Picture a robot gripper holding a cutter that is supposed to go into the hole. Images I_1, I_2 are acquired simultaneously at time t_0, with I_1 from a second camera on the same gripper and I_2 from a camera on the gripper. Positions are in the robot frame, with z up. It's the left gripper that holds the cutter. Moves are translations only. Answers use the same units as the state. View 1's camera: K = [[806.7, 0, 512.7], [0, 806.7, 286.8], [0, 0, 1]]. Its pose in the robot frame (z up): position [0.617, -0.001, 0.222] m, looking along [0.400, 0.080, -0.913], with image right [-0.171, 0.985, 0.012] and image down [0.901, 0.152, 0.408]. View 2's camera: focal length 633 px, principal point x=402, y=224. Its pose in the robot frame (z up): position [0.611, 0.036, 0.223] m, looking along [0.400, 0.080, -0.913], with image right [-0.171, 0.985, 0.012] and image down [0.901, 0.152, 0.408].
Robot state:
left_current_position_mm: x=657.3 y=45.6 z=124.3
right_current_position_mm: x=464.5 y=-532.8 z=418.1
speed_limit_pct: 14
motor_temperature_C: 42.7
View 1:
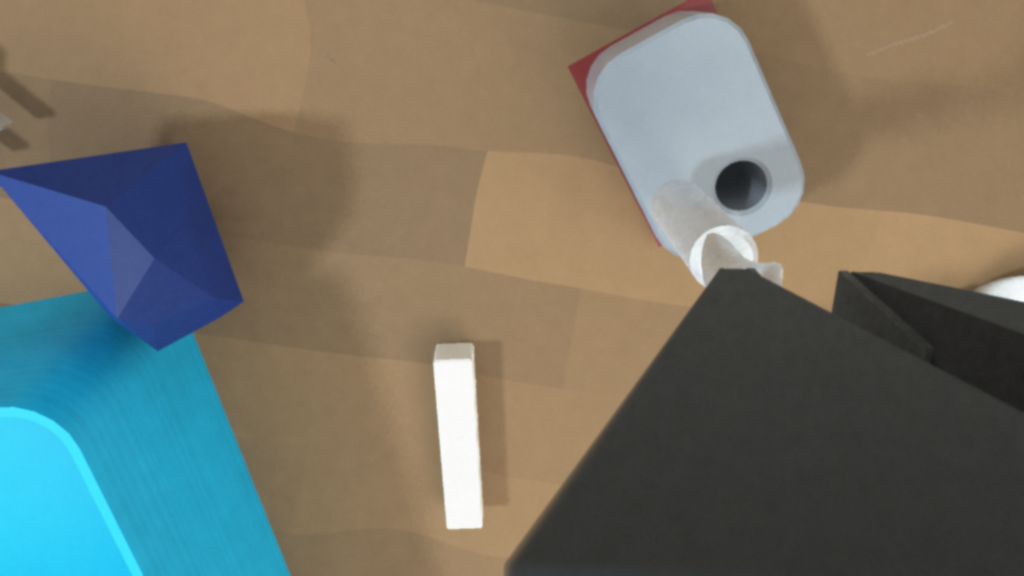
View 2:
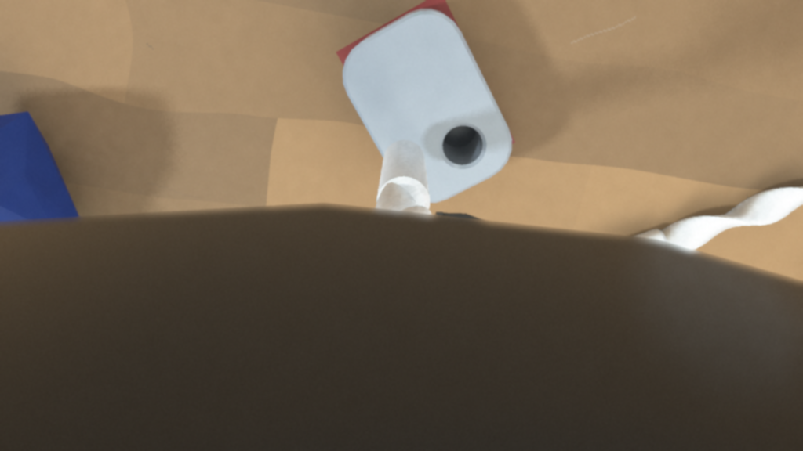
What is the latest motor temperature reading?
42.7 C

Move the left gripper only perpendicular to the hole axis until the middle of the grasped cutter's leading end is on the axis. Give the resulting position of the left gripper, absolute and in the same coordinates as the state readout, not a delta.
x=653.2 y=63.3 z=124.9
